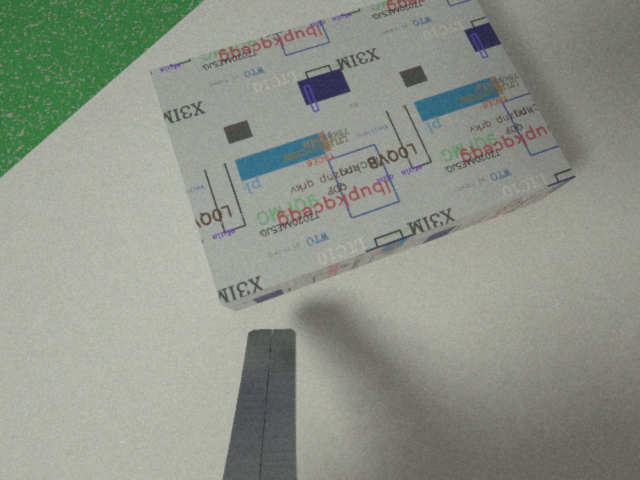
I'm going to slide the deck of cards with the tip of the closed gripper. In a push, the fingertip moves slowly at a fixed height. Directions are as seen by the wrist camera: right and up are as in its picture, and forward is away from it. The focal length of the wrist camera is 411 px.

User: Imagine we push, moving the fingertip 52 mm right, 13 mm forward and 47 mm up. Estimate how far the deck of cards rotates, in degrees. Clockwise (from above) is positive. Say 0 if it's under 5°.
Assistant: -14
